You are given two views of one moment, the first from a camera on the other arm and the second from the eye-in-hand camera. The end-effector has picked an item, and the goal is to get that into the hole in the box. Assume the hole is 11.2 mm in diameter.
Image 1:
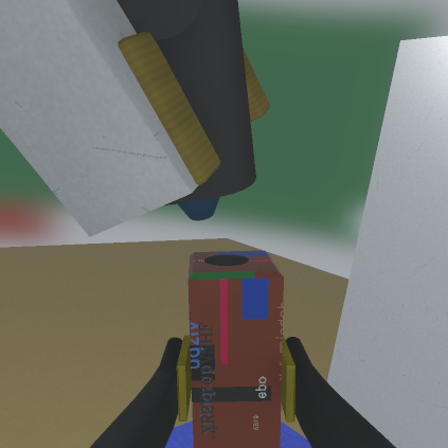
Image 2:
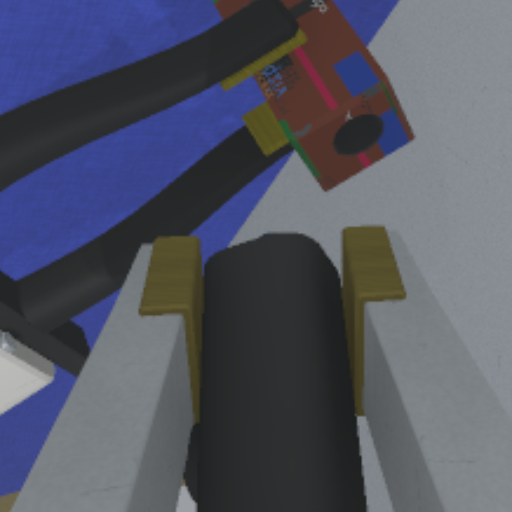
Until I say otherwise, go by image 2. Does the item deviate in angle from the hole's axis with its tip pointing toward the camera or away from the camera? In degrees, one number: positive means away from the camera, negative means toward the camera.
7
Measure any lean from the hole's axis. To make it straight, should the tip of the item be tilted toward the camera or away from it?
The tip should be tilted 7° toward the camera.
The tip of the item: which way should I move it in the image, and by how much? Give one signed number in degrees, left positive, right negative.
17°
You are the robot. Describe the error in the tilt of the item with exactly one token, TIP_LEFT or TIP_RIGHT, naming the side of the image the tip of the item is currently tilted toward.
TIP_RIGHT
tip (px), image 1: (201,214)
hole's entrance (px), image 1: (226,259)
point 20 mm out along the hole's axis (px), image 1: (225,183)
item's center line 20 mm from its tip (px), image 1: (183,113)
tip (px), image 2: (271,240)
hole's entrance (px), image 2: (358,135)
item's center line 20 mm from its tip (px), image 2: (275,333)
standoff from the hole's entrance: 16.0 mm
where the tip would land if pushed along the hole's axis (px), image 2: (243,181)
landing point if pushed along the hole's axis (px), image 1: (203,290)
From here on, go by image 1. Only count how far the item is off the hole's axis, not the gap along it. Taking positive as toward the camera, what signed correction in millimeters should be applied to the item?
-25.1 mm
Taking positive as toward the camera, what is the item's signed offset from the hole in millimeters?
+25.1 mm
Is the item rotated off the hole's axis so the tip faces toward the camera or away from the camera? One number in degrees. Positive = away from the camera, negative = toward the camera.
17
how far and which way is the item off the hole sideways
5.5 mm left
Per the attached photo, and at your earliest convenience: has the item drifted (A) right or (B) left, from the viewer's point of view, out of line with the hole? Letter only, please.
B
